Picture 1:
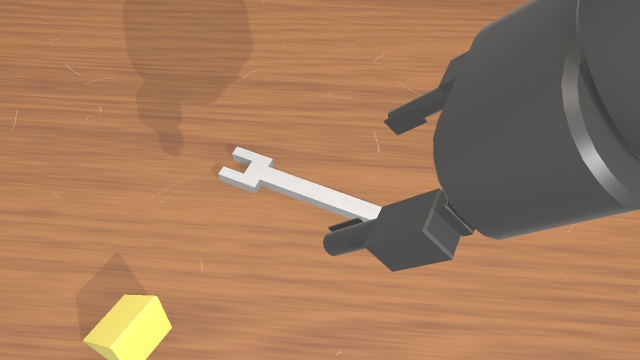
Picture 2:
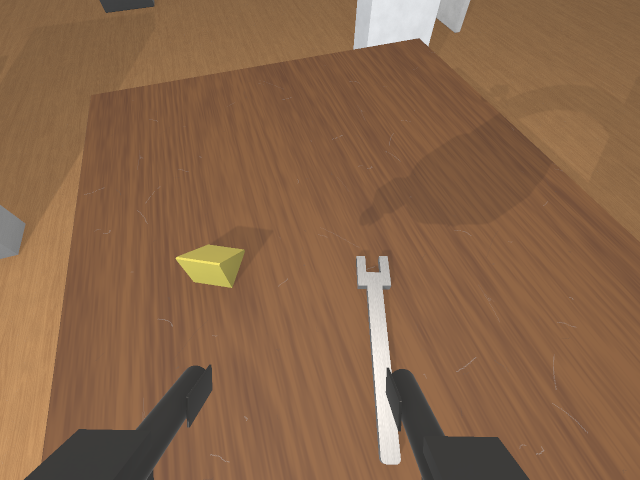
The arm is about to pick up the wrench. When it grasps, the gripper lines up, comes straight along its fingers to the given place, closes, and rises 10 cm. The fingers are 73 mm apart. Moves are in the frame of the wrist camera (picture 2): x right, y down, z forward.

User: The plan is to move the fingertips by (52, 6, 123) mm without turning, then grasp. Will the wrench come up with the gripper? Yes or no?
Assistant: No

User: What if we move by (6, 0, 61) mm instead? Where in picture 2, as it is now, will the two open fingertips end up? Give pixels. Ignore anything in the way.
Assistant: (256, 333) and (374, 335)

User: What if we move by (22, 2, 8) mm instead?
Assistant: (268, 374) and (432, 376)

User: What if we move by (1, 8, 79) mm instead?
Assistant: (255, 336) and (363, 338)

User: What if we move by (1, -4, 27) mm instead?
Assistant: (233, 345) and (377, 347)

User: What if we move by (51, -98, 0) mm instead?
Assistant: (333, 145) and (508, 146)

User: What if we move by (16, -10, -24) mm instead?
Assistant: (234, 378) and (448, 382)

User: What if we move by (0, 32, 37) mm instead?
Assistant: (236, 405) and (371, 407)
